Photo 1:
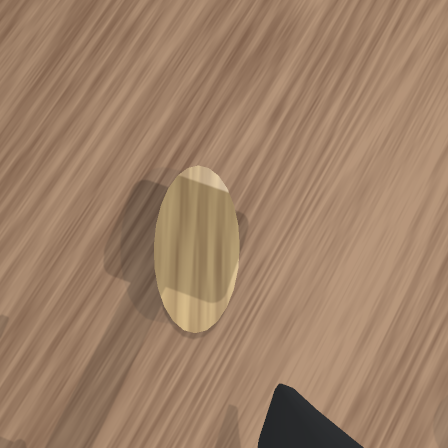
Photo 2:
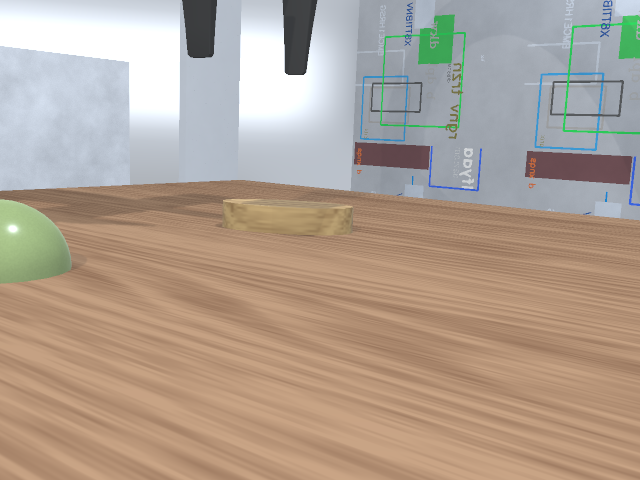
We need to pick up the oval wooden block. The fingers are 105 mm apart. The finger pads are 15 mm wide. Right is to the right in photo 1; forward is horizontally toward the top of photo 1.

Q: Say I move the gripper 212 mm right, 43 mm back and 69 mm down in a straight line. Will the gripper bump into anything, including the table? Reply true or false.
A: false
